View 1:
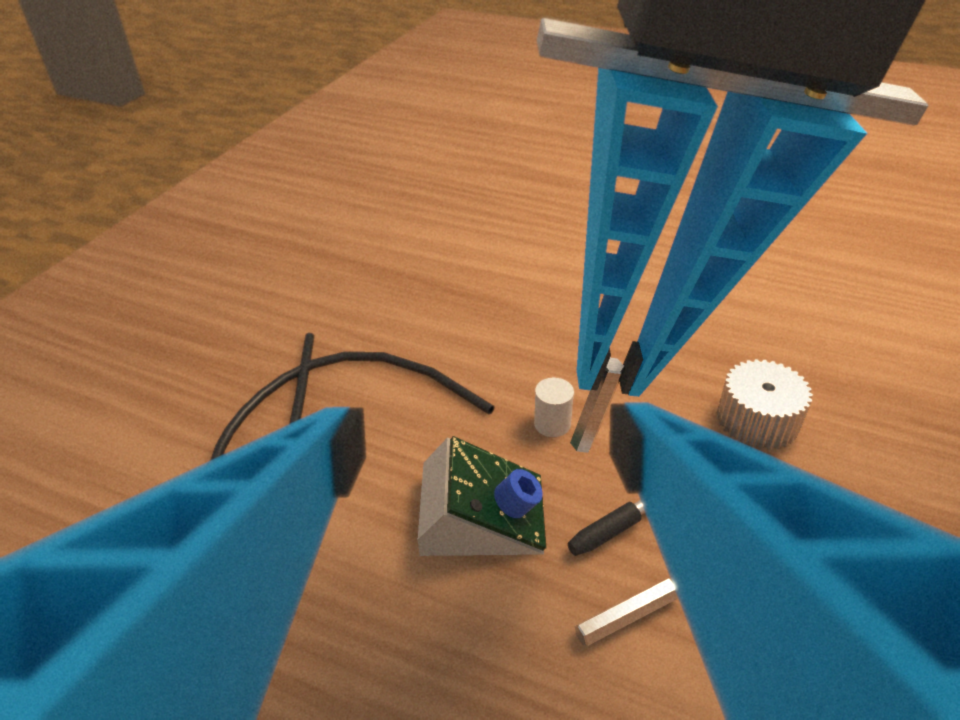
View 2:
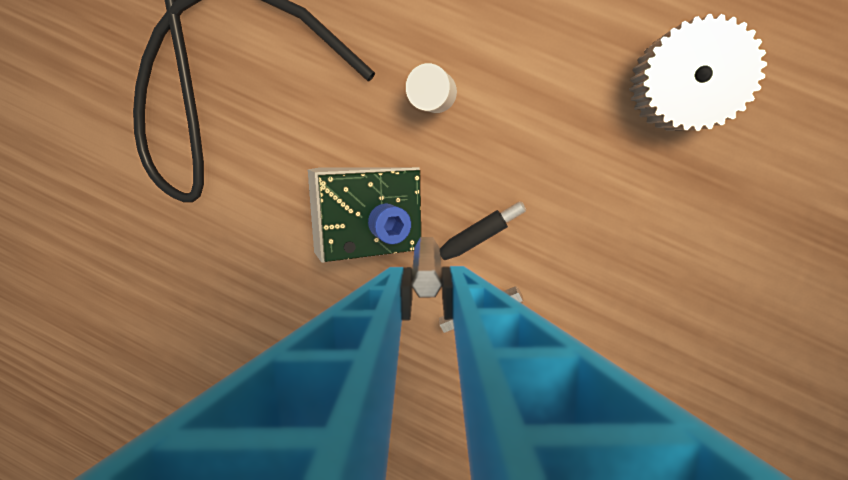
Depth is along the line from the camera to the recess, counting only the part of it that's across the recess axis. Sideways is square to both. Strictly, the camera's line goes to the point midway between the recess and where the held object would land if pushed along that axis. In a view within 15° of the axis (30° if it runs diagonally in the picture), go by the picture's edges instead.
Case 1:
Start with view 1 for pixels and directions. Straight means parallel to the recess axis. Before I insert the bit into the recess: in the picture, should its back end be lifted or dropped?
Dropped
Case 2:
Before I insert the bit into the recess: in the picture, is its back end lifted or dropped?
Lifted
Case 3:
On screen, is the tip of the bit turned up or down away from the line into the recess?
down
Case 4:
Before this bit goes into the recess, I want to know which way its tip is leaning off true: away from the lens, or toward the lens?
Away from the lens
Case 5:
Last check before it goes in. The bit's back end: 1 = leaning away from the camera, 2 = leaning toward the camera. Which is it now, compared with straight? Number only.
2
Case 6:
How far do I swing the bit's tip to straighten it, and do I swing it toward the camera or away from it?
15.0°, toward the camera
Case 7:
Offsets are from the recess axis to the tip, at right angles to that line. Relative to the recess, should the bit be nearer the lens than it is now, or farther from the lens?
Farther
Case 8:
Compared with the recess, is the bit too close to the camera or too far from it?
Too close
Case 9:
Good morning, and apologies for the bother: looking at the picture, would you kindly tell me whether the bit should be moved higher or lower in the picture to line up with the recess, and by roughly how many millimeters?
Higher, by 2 mm
